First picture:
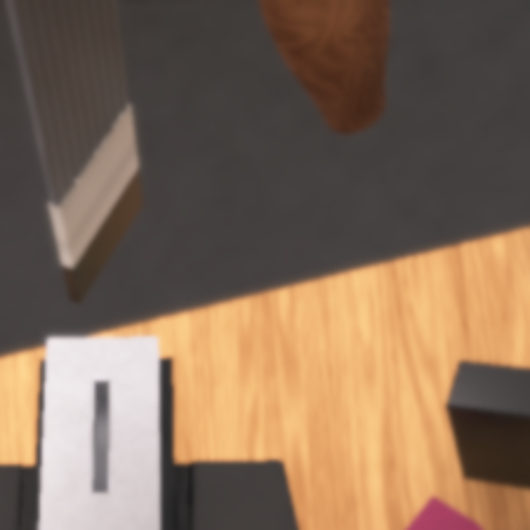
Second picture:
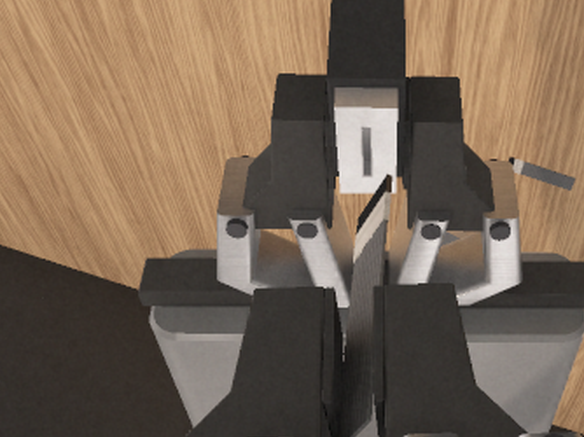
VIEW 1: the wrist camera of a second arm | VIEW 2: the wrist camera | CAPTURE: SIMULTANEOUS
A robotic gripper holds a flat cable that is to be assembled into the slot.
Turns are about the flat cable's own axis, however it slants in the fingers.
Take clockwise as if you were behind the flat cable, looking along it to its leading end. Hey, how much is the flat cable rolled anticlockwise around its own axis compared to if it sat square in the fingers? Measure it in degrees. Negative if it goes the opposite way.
-28

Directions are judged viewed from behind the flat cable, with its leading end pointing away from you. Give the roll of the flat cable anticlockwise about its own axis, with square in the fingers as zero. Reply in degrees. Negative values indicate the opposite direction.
-28

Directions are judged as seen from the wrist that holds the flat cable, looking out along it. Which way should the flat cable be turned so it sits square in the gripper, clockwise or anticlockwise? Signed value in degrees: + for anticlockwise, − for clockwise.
28

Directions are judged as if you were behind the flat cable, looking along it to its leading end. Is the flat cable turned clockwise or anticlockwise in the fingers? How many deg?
Clockwise, 28°
